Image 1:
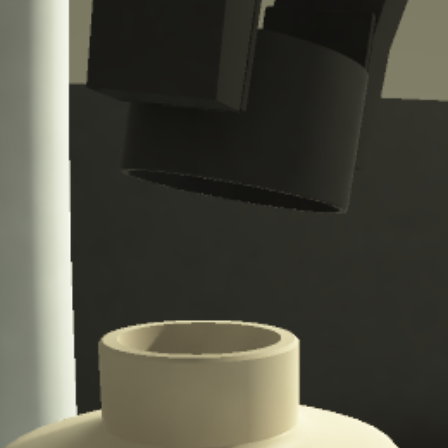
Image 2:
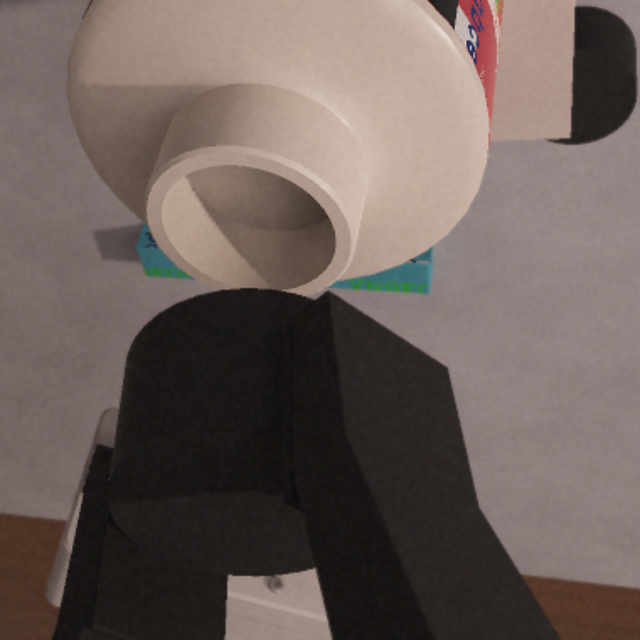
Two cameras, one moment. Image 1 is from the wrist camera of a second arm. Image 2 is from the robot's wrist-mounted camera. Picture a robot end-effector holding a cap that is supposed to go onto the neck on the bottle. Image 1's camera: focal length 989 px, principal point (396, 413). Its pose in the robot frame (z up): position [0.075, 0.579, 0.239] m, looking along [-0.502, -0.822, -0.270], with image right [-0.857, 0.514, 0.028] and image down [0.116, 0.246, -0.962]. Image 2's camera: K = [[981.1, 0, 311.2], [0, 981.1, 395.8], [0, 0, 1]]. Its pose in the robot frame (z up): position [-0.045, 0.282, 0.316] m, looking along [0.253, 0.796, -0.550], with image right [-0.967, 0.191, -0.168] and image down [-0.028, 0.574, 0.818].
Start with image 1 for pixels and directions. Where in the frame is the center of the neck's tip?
(200, 337)
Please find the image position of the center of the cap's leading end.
(235, 192)
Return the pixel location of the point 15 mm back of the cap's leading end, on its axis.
(247, 109)
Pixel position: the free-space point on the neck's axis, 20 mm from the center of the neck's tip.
(197, 231)
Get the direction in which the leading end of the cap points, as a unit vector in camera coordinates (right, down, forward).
[-0.16, 0.98, 0.11]
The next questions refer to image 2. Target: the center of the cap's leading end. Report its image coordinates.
(254, 378)
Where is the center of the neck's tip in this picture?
(248, 232)
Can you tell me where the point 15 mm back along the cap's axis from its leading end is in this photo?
(251, 453)
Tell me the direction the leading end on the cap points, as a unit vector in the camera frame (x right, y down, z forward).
[-0.01, -0.77, 0.64]
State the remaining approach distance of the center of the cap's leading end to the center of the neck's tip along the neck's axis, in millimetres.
27.5 mm
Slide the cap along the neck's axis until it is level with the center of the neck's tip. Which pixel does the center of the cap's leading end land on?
(285, 253)
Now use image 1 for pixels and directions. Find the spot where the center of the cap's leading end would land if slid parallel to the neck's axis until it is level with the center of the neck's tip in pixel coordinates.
(237, 340)
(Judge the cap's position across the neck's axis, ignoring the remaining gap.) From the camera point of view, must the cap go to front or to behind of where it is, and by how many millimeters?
To behind, 3.1 mm
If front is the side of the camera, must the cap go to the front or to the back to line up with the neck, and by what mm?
To the back, 3.1 mm.
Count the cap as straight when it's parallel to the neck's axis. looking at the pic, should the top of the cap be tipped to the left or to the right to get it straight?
left
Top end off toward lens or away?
away
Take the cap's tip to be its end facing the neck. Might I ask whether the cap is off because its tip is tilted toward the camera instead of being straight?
Yes
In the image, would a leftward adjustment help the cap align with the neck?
Yes
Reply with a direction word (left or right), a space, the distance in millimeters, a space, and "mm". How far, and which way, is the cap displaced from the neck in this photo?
right 7.0 mm
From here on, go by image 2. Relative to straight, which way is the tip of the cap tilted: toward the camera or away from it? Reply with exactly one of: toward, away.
away
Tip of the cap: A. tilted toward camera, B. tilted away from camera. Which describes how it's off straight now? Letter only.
B
